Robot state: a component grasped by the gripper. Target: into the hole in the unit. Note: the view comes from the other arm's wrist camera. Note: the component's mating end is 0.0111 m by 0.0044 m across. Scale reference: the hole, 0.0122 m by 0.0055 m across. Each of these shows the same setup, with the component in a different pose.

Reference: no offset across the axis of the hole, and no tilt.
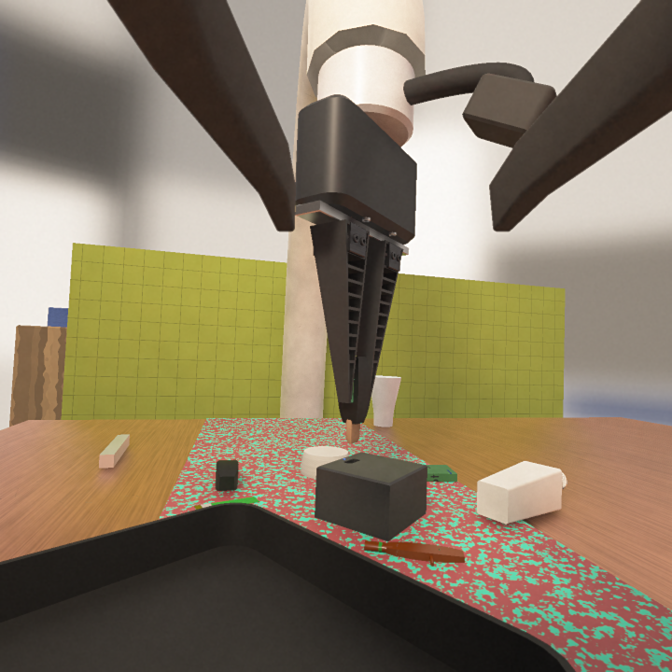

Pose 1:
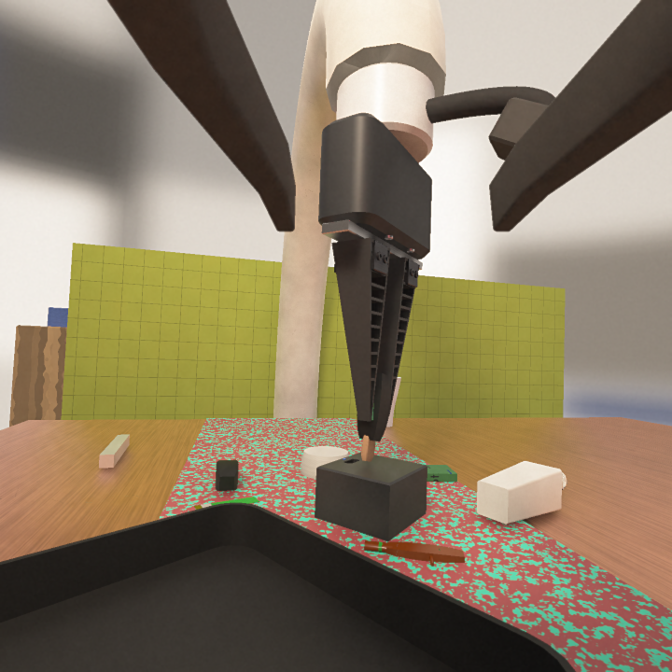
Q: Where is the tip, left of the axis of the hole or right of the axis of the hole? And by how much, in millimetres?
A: right, 9 mm
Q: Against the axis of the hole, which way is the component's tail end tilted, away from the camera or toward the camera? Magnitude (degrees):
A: away, 11.8 deg
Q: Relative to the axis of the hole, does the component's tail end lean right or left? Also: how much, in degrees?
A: right, 6.2 deg
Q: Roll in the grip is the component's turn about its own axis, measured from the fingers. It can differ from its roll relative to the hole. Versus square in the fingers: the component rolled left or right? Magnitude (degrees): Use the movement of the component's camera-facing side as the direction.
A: 0.0 deg
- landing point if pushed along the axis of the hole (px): (366, 464)

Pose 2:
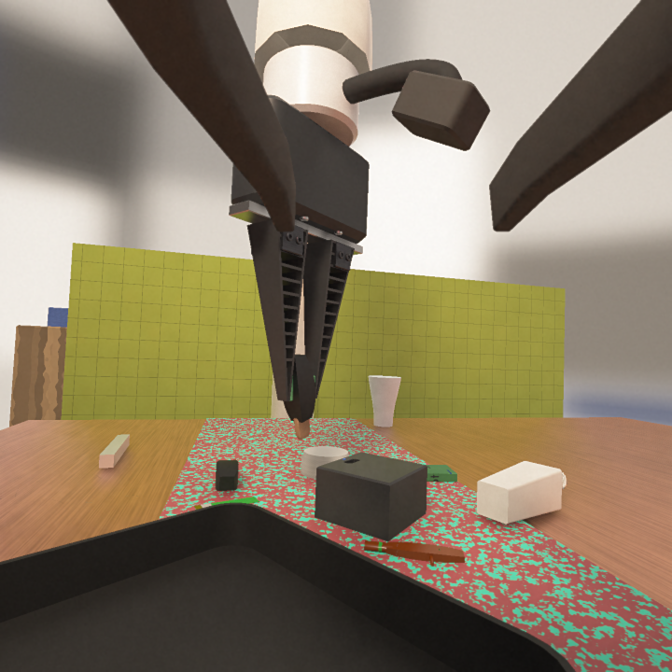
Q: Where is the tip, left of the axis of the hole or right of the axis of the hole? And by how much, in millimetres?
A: left, 32 mm
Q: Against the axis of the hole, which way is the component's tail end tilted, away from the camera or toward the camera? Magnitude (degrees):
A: toward, 11.3 deg
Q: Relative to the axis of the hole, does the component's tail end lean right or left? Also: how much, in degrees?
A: left, 7.4 deg
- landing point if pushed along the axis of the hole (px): (302, 455)

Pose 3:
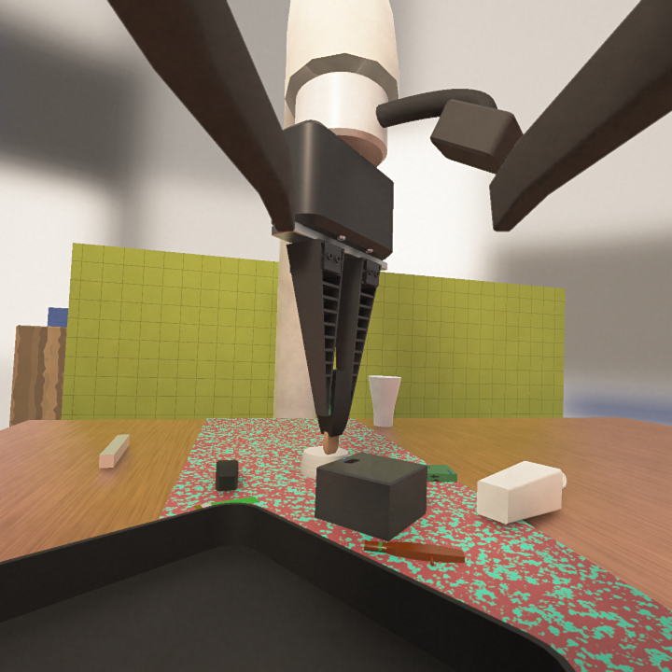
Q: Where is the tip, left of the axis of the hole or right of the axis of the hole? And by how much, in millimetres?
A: left, 14 mm
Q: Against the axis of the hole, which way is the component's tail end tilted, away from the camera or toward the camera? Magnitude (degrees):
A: toward, 3.9 deg
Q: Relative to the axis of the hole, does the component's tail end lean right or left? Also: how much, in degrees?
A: right, 2.1 deg
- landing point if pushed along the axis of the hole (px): (330, 456)

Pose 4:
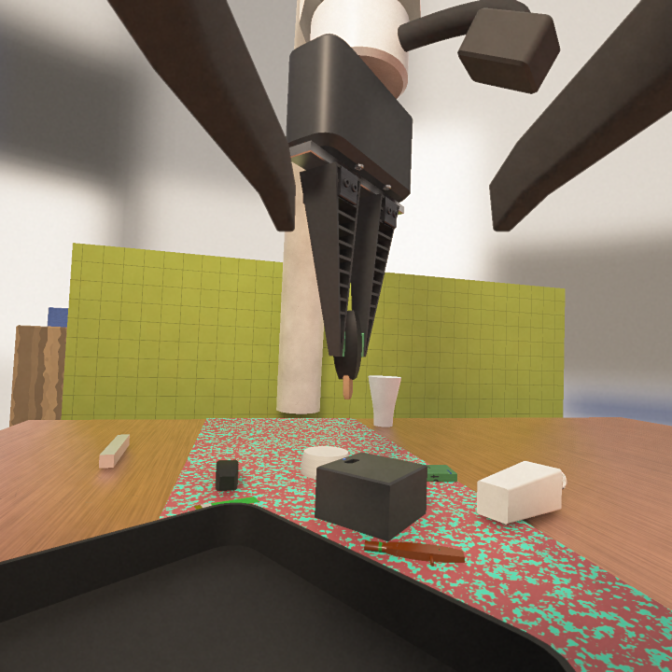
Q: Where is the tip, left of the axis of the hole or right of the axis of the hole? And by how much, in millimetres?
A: left, 4 mm
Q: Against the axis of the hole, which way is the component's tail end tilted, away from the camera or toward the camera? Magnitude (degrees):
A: toward, 3.5 deg
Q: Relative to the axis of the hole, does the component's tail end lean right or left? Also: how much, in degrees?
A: left, 2.2 deg
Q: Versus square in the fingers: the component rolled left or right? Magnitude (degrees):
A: right, 21.3 deg
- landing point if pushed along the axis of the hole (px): (345, 463)

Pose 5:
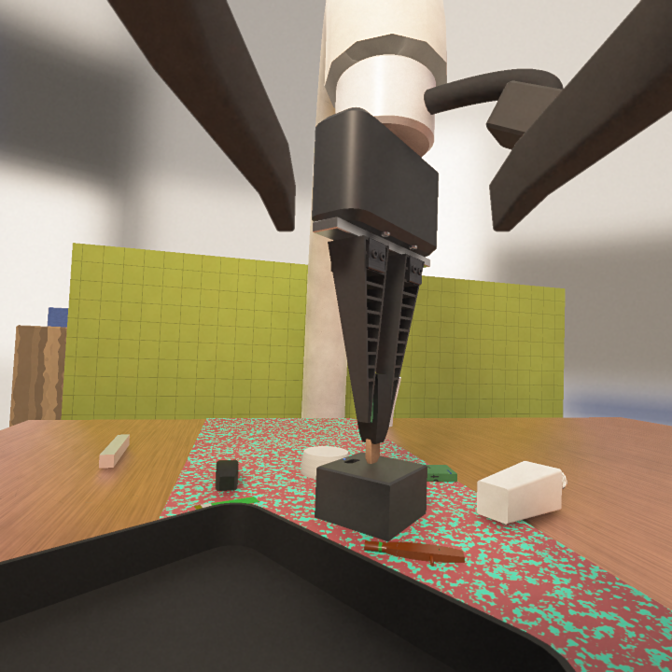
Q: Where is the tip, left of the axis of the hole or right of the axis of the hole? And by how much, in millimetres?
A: right, 13 mm
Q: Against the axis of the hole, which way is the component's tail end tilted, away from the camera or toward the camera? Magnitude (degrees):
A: 0.0 deg
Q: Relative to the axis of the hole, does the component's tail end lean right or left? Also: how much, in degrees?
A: 0.0 deg
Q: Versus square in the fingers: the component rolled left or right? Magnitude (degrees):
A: 0.0 deg
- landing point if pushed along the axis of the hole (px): (372, 464)

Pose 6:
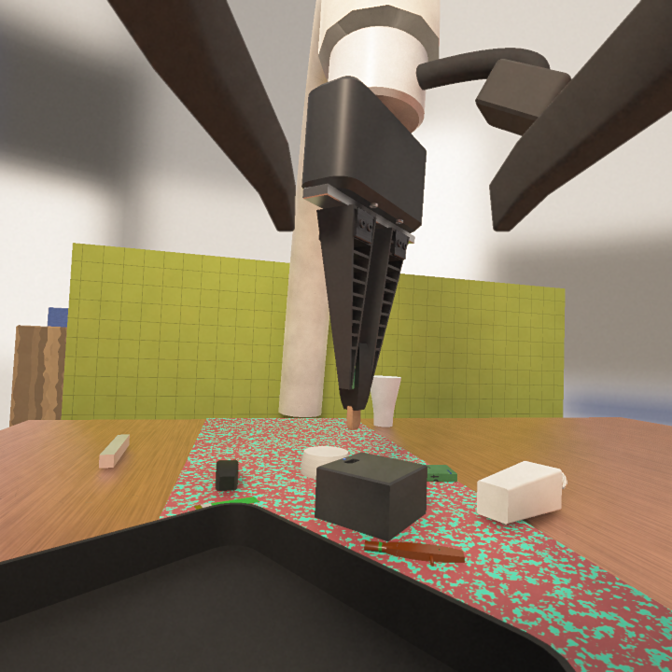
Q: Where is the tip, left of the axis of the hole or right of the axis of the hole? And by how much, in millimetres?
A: 0 mm
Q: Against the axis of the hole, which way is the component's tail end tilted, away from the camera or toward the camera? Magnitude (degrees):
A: away, 0.2 deg
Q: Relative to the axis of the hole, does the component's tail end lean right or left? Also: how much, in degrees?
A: right, 0.1 deg
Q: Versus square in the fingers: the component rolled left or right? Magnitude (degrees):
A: 0.0 deg
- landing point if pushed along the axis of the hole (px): (352, 461)

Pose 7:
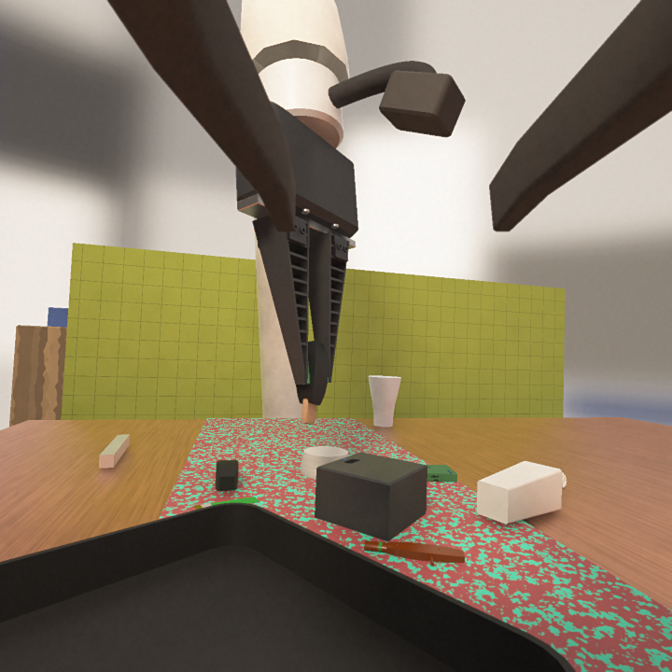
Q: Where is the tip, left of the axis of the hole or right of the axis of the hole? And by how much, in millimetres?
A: left, 29 mm
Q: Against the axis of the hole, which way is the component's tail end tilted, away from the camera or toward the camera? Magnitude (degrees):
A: away, 18.1 deg
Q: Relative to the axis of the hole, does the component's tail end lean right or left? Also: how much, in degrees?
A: right, 1.0 deg
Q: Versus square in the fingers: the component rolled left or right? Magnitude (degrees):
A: right, 1.3 deg
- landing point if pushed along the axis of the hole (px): (307, 458)
